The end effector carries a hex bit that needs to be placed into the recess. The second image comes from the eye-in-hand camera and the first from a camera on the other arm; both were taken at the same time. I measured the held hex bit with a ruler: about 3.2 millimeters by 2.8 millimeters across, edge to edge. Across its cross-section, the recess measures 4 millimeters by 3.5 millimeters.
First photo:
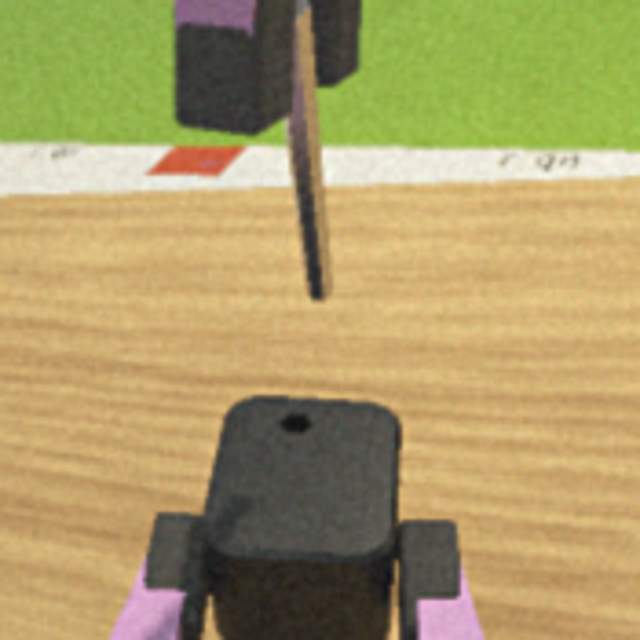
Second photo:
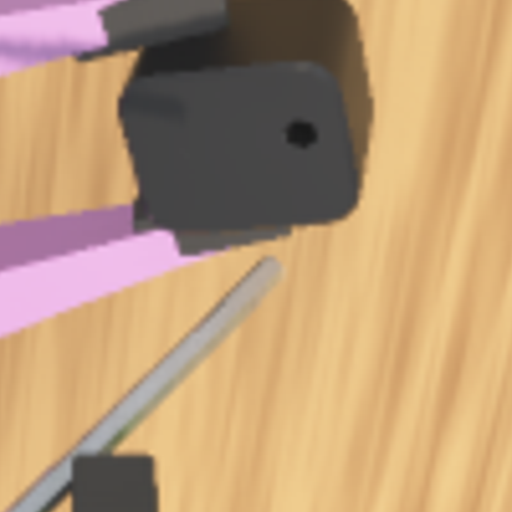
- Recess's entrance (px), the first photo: (296, 422)
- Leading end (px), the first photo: (319, 291)
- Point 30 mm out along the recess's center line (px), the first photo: (291, 225)
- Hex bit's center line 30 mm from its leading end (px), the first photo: (302, 138)
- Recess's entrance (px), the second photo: (300, 135)
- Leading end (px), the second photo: (273, 267)
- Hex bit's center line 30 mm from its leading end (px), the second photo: (99, 441)
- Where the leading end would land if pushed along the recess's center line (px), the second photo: (299, 158)
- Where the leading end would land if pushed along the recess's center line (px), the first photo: (320, 428)
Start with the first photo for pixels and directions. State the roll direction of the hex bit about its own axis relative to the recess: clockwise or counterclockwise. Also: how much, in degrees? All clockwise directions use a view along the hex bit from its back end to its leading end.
Hard to tell from this view: somewhere between 19.0 degrees clockwise and 25.0 degrees counterclockwise. A closer look or another angle would help.
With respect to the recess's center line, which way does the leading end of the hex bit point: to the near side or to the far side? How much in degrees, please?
Far side, 25.0 degrees
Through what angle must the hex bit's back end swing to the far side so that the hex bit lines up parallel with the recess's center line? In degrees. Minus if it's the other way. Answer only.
25.0
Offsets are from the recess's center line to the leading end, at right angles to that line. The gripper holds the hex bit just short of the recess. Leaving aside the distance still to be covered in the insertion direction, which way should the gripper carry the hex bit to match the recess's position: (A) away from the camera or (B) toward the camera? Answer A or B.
A
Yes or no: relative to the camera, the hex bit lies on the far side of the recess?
No
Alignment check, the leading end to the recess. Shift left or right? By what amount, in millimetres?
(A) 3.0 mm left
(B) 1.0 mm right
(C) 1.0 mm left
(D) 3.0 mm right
A
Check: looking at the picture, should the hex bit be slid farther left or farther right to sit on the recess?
Farther left
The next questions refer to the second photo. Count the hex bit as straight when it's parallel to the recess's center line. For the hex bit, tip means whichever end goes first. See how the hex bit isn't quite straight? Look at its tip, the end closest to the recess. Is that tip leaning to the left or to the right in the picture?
Right
